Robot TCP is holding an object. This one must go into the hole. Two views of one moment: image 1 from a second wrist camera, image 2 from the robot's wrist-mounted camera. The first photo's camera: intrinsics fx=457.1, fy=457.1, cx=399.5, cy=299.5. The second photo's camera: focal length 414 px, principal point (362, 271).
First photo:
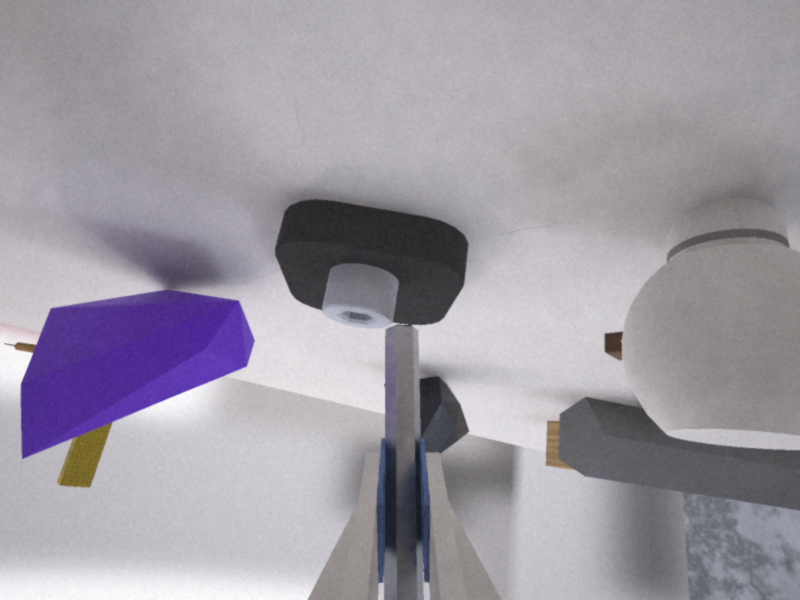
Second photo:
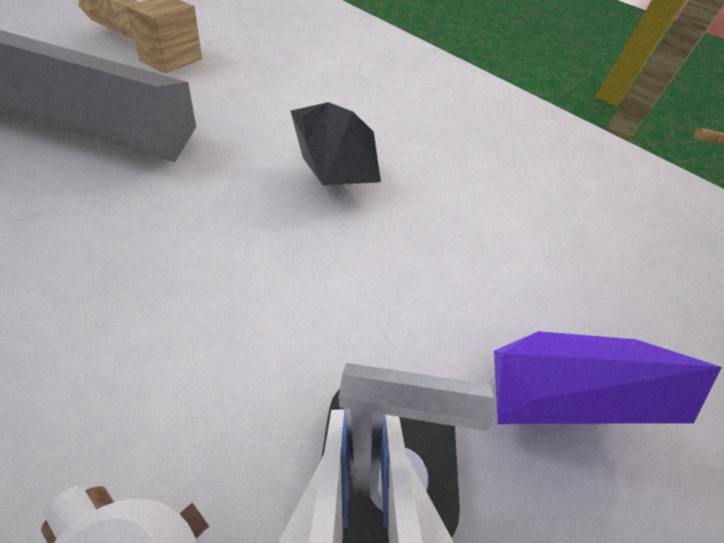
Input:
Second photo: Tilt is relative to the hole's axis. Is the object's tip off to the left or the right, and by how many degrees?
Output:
The right, 8°

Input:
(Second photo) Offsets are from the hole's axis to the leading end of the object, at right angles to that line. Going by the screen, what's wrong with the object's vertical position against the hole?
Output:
It's low

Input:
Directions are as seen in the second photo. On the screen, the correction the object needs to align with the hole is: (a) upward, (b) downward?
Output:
(a) upward

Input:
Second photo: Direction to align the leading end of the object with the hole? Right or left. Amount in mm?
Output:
Right, 9.8 mm

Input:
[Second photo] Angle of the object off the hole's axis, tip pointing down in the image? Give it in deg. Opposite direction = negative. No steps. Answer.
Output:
+1

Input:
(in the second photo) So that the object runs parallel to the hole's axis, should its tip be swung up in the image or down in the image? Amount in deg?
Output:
Up, 1°

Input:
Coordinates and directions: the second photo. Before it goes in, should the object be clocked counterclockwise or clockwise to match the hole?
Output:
counterclockwise
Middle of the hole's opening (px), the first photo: (357, 318)
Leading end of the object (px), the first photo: (401, 328)
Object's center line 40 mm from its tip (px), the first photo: (403, 549)
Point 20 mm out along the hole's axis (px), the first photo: (339, 414)
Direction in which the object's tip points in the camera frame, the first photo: [-0.01, -0.95, 0.32]
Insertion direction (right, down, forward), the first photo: [0.14, -0.93, 0.33]
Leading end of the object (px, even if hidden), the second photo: (365, 484)
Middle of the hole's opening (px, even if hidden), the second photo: (400, 475)
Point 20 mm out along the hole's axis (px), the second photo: (419, 451)
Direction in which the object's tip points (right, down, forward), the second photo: [0.01, 0.66, 0.75]
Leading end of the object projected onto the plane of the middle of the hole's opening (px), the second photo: (364, 485)
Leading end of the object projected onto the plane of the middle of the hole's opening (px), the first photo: (403, 320)
